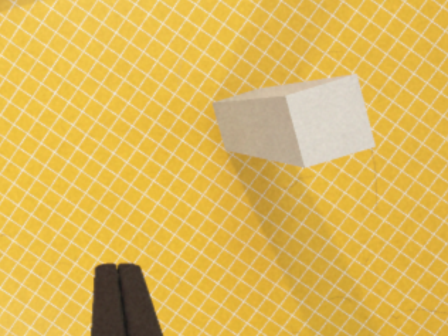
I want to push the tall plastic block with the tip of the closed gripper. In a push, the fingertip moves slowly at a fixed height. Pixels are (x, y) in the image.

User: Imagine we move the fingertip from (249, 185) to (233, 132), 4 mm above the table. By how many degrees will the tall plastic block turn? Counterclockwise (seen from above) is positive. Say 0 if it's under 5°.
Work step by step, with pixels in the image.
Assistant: In the image, it goes mostly up.
The center of mass is at (276, 120). Projected to the push's height, it's at (244, 119).
The push's line passes left of the center of mass.
Pushing up, left of the center of mass, turns it clockwise.
Answer: -23
